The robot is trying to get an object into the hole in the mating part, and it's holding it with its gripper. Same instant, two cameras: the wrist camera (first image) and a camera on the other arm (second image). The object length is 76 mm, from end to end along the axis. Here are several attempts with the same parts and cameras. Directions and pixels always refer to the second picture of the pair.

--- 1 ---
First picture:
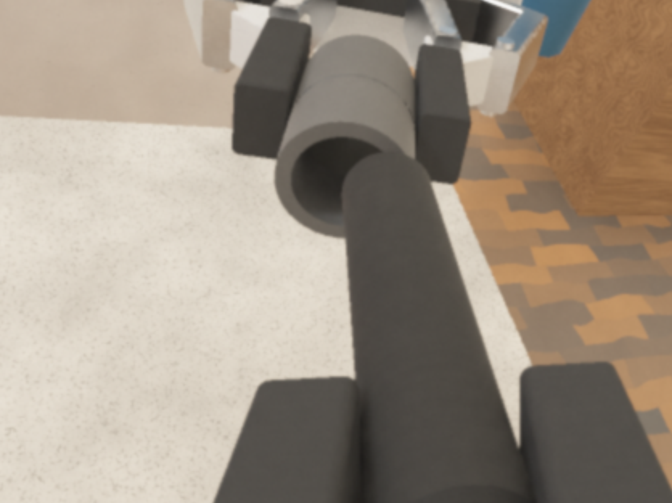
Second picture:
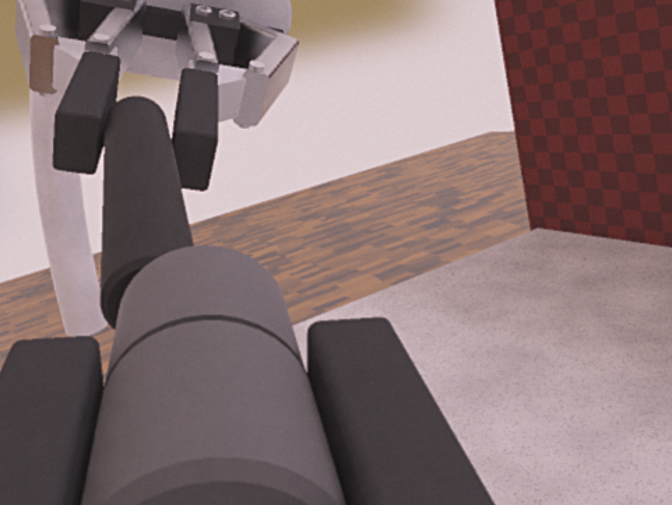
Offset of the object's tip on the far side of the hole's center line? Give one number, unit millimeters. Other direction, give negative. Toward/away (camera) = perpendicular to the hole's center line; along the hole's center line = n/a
-1.2
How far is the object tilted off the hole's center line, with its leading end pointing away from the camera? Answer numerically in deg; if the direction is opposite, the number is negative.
8
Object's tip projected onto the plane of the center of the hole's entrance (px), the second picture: (151, 315)
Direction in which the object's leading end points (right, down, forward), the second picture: [0.17, 0.44, -0.88]

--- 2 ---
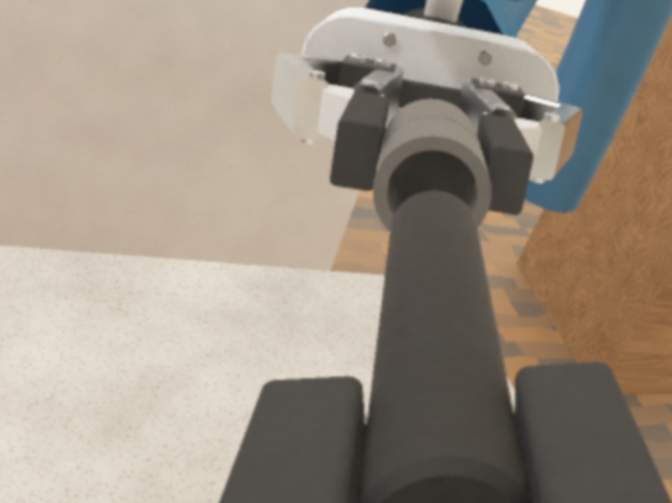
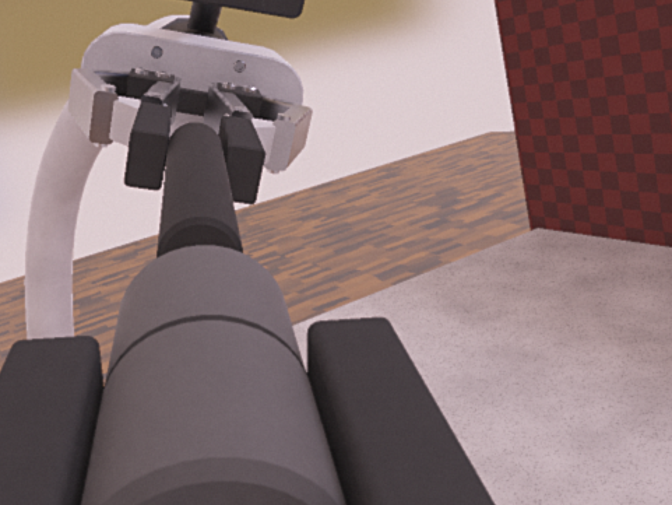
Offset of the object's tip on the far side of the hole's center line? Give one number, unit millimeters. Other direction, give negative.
0.0
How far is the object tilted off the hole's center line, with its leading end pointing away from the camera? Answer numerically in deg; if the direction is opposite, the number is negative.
0
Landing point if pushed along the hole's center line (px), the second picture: (203, 322)
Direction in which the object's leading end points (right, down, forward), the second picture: [0.07, 0.31, -0.95]
